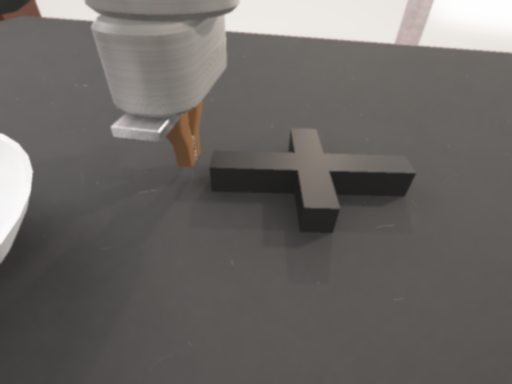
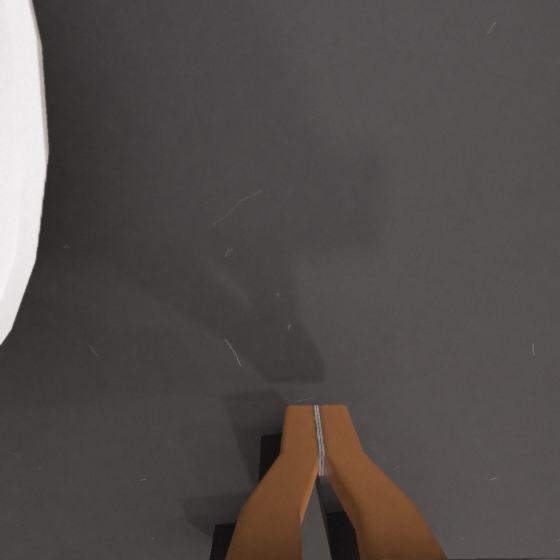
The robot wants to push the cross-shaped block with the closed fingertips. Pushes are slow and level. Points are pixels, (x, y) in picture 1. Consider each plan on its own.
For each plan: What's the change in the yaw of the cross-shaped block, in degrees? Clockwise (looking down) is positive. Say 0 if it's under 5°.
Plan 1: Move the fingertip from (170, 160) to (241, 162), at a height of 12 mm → 0
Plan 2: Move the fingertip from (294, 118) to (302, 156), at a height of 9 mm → 0
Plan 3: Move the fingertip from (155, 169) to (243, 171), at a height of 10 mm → 0
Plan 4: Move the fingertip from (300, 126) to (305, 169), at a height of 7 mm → 0
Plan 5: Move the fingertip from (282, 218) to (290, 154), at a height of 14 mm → 26
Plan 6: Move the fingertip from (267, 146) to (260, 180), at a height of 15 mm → -30
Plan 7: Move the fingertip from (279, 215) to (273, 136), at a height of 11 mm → 50
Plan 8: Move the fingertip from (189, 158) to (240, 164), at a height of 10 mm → 0
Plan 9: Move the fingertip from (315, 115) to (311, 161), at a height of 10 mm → 0
